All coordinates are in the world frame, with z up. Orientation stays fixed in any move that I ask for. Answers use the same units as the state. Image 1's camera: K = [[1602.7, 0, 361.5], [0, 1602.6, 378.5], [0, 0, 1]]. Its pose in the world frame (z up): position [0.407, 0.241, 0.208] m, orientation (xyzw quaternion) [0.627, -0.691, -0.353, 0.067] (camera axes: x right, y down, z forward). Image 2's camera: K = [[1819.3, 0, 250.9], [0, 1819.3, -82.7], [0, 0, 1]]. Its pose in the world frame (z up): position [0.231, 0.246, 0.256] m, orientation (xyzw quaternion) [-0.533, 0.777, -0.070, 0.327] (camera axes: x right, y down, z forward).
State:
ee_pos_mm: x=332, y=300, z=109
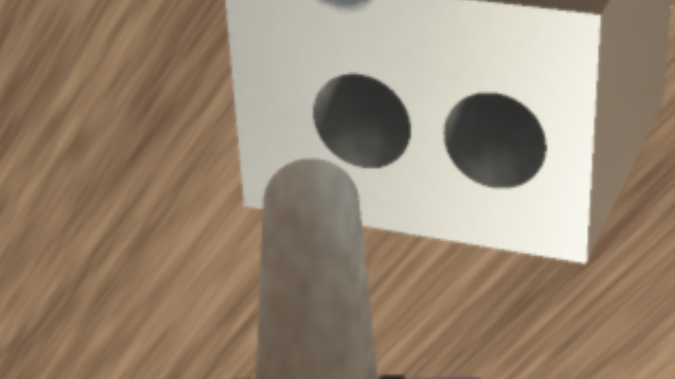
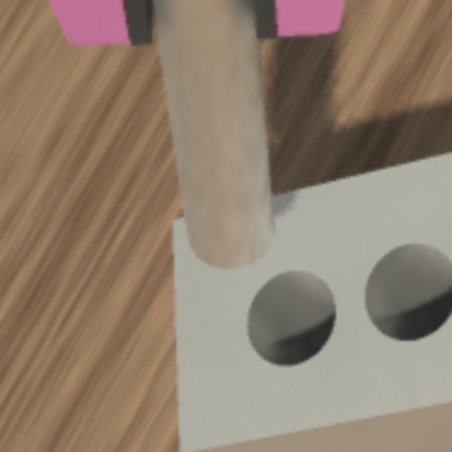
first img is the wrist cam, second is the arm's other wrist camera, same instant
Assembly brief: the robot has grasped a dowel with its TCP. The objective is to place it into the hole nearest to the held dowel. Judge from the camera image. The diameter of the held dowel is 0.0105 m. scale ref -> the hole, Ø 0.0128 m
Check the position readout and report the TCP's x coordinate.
332 mm

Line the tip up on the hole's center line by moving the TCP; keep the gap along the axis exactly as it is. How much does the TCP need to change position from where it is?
x=-2, y=3, z=0
